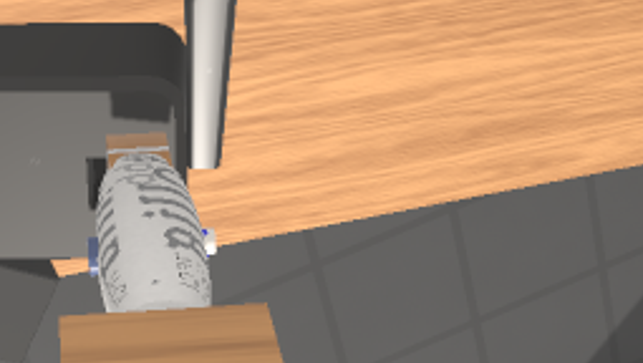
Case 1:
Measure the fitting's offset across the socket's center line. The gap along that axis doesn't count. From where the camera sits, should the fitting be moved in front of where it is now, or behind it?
behind

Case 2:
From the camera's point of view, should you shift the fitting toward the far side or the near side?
The far side

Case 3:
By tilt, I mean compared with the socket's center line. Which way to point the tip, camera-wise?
Toward the camera.

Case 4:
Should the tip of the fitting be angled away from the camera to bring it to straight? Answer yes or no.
no

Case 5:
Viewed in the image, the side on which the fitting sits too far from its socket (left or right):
Right

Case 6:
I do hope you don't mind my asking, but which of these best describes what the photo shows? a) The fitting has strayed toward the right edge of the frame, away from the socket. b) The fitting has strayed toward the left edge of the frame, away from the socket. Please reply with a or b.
a

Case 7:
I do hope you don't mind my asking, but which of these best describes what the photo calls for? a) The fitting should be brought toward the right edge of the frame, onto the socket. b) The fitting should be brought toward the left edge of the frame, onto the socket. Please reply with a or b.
b

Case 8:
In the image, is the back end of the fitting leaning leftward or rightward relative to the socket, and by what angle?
Rightward, 5°

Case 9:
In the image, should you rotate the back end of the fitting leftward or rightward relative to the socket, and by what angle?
Leftward, 5°

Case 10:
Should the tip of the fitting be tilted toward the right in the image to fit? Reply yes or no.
yes
